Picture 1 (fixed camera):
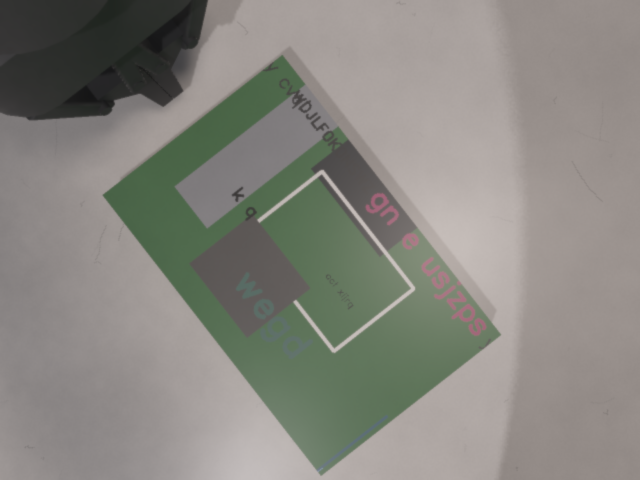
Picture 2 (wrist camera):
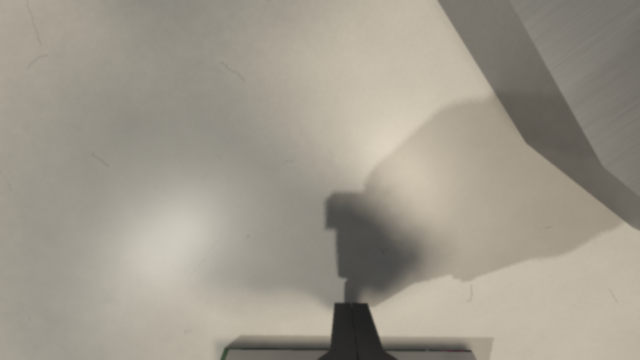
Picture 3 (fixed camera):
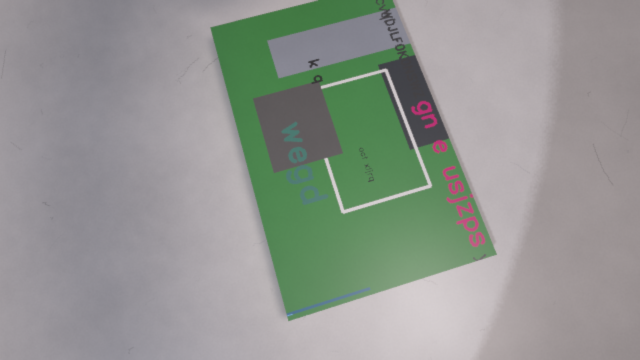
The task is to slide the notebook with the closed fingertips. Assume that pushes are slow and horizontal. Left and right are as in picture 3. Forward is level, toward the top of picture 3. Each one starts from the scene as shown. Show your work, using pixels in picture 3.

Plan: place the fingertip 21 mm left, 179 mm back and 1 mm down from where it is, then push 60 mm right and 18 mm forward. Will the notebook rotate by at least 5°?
Center of mass: (341, 137)
Path: (234, 317) to (367, 275)
Looking along the push, its line passes 68 mm right of the center of mass.
Pushing on the right turns it counterclockwise.
Answer: Yes

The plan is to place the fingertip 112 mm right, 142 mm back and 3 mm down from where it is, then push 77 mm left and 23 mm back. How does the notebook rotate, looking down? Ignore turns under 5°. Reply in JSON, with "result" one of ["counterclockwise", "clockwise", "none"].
Center of mass: (341, 137)
Path: (518, 235) to (360, 285)
Looking along the push, its line passes 71 mm left of the center of mass.
Pushing on the left turns it clockwise.
Answer: {"result": "clockwise"}

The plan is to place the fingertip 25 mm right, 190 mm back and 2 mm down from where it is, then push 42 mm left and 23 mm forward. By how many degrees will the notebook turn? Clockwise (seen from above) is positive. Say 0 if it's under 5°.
Center of mass: (341, 137)
Path: (338, 343) to (246, 289)
Looking along the push, its line passes 86 mm left of the center of mass.
Pushing on the left turns it clockwise.
Answer: 16

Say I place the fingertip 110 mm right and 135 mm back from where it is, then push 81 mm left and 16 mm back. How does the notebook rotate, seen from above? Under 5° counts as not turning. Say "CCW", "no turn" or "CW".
Center of mass: (341, 137)
Path: (515, 219) to (345, 254)
Looking along the push, its line passes 57 mm left of the center of mass.
Pushing on the left turns it clockwise.
Answer: CW

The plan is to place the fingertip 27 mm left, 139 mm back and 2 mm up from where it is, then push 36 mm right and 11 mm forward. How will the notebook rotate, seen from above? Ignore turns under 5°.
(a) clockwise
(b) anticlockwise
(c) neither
Center of mass: (341, 137)
Path: (224, 226) to (302, 203)
Looking along the push, its line passes 27 mm right of the center of mass.
Pushing on the right turns it counterclockwise.
Answer: b
